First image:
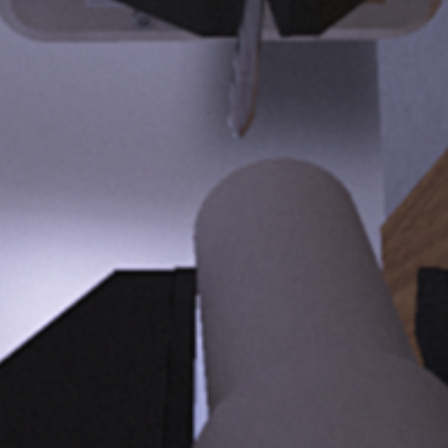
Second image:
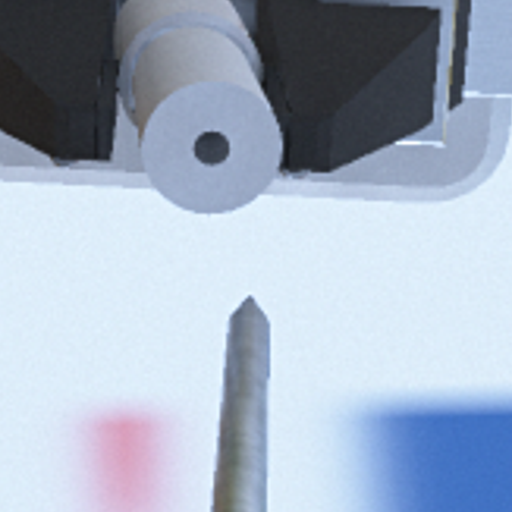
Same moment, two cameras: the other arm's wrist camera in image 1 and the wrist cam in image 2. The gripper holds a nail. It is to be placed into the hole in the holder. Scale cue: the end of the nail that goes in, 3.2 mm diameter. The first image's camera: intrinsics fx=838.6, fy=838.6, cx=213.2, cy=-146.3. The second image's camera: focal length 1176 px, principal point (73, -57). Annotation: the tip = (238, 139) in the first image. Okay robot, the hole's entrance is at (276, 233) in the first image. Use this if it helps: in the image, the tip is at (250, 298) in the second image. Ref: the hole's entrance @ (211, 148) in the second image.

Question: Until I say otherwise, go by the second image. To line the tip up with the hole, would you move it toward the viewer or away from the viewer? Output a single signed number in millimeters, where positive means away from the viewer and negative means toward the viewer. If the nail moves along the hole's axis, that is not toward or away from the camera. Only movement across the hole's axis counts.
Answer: -4
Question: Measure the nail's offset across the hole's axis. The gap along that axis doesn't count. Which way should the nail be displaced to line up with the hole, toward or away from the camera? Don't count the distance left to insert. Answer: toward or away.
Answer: toward
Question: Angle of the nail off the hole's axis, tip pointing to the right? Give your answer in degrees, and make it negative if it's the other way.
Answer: 9
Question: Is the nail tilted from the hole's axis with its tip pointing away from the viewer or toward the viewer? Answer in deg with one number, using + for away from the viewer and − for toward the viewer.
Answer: 5
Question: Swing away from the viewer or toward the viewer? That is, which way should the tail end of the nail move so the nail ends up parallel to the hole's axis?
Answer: away
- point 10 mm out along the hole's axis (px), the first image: (260, 163)
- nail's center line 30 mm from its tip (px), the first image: (251, 19)
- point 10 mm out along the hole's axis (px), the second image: (224, 189)
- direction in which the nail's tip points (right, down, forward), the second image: [0.17, -0.16, 0.97]
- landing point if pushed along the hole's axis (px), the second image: (218, 191)
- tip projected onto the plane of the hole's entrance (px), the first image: (266, 281)
